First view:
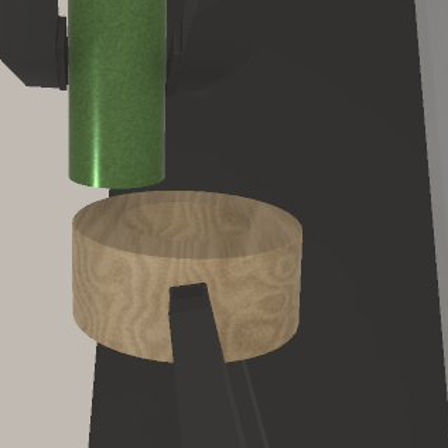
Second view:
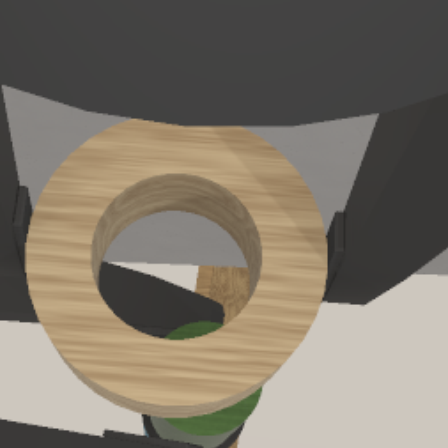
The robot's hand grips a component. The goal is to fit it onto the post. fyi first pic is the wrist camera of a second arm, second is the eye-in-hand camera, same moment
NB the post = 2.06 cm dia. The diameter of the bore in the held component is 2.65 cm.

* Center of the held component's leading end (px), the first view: (185, 219)
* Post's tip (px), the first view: (116, 176)
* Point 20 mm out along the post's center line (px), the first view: (115, 264)
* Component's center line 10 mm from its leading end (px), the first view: (184, 266)
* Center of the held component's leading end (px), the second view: (173, 284)
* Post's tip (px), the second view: (205, 378)
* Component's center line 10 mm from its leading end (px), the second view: (175, 270)
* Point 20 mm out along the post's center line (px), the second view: (211, 361)
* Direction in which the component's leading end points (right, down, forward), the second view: [0.01, 0.18, 0.98]
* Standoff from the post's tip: 7.1 mm
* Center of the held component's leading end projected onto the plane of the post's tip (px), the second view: (173, 292)
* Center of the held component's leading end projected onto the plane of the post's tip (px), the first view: (186, 186)

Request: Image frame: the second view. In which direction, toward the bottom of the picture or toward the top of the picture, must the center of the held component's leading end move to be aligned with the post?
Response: Down

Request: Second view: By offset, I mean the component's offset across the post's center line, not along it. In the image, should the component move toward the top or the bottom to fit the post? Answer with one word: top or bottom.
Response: bottom

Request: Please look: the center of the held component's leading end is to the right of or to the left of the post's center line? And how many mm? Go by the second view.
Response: 5.6 mm left

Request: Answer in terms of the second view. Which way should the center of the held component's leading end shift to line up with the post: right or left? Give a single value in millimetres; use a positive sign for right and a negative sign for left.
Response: 5.6

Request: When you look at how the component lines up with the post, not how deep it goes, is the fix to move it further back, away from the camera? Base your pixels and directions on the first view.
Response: Yes
